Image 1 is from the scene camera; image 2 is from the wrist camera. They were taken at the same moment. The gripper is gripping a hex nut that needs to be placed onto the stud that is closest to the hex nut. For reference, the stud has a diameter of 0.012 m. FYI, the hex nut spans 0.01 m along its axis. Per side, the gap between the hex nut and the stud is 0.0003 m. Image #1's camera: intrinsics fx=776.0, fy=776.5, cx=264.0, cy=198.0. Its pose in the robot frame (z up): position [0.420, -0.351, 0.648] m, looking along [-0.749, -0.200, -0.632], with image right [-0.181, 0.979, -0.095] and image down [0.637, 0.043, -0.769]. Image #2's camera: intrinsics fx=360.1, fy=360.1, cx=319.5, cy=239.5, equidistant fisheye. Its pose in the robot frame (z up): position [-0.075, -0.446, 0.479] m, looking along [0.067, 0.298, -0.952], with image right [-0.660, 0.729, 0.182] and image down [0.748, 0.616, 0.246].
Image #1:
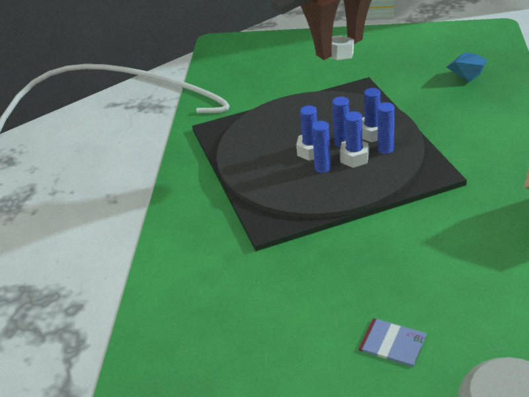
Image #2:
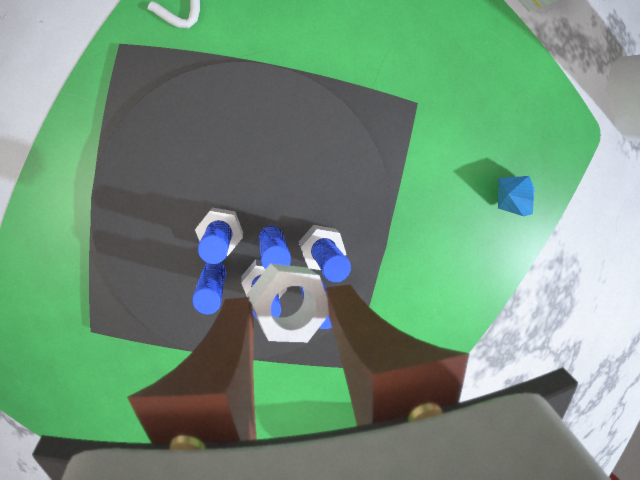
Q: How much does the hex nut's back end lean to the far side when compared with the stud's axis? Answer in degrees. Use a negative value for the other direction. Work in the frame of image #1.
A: 10
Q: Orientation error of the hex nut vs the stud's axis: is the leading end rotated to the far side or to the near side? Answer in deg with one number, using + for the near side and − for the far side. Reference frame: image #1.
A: 10
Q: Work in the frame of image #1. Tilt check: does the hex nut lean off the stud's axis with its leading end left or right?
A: left
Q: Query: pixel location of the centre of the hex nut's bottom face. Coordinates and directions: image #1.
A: (338, 54)
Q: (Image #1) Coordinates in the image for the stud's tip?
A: (340, 100)
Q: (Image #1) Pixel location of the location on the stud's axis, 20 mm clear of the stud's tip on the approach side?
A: (339, 76)
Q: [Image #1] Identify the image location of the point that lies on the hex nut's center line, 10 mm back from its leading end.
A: (339, 40)
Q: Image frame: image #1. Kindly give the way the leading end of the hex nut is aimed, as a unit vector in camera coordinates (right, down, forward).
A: [-0.01, 0.87, 0.49]
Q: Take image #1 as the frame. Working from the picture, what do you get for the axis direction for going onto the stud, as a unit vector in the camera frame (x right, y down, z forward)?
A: [0.10, 0.77, 0.63]
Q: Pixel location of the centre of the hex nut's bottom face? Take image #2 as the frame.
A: (283, 297)
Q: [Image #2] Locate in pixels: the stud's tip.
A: (276, 259)
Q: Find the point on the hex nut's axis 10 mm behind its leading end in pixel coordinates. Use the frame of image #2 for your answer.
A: (293, 308)
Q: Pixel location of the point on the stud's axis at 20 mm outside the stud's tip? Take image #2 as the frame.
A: (279, 277)
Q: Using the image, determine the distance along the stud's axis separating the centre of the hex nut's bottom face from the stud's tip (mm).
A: 36.9
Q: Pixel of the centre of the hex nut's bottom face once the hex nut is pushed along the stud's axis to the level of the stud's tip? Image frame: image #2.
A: (275, 259)
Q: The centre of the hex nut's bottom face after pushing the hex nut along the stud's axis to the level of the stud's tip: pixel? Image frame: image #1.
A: (340, 100)
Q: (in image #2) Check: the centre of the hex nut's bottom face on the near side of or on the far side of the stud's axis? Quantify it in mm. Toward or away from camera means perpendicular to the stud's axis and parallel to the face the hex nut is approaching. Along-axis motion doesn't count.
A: 0.1 mm to the near side
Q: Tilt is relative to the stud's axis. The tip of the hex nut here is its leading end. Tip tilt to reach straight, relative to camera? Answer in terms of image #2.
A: 4° toward the camera.
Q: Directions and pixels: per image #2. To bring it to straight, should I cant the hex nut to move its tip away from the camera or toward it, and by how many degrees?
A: Tip toward the camera, 4°
